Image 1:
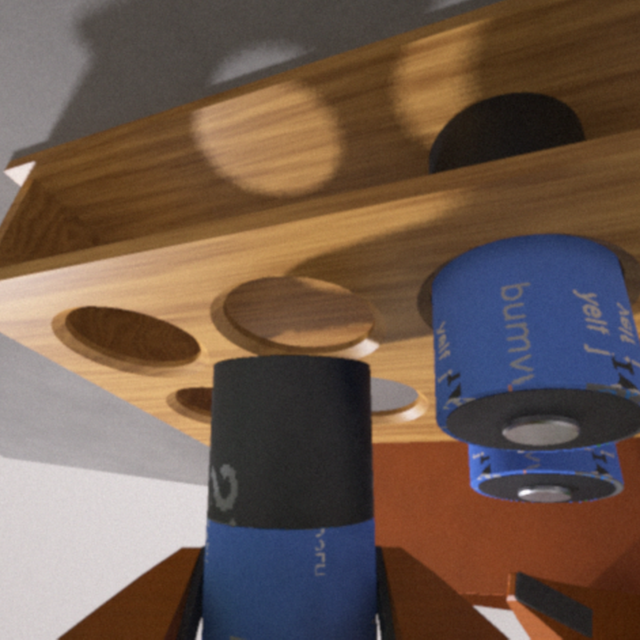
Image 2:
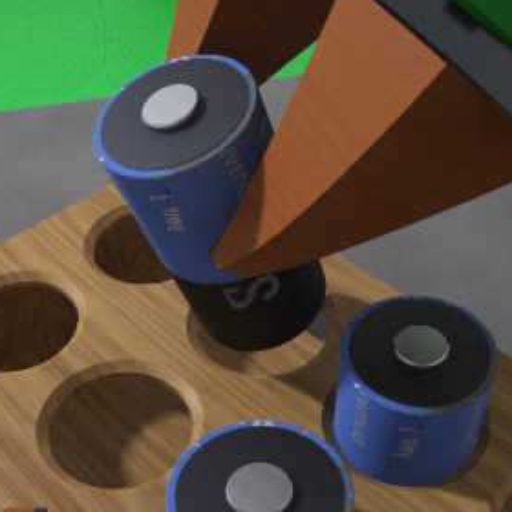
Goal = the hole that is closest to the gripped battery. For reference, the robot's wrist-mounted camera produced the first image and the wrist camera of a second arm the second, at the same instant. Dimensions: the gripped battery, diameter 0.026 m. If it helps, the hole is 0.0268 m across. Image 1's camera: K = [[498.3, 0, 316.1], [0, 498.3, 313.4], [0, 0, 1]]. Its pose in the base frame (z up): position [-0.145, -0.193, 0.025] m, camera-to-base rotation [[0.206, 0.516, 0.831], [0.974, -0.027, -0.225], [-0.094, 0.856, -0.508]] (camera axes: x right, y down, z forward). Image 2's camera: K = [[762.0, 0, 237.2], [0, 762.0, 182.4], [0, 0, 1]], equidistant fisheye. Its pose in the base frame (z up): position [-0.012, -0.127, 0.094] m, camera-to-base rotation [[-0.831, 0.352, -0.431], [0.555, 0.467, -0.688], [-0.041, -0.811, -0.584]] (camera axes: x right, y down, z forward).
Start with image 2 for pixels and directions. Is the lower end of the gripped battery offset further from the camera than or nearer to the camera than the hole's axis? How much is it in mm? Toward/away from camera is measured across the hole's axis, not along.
0.1 mm further

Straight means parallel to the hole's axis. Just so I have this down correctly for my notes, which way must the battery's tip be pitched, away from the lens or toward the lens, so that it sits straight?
Toward

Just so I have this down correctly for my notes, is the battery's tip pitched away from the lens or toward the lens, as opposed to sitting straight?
Away

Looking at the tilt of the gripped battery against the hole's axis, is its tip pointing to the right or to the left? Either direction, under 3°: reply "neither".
Right

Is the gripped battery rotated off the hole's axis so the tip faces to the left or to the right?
Right
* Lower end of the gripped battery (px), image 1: [292, 365]
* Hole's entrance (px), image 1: [297, 327]
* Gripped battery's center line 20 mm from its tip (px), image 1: [291, 491]
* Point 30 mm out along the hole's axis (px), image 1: [274, 508]
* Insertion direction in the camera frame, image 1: [0.09, -0.86, 0.51]
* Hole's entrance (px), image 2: [262, 320]
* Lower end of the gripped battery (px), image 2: [261, 294]
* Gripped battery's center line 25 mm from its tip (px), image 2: [222, 215]
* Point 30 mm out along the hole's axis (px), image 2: [258, 201]
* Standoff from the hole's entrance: 7.3 mm
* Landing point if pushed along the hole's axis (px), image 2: [261, 319]
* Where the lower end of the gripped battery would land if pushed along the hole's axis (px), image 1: [297, 327]
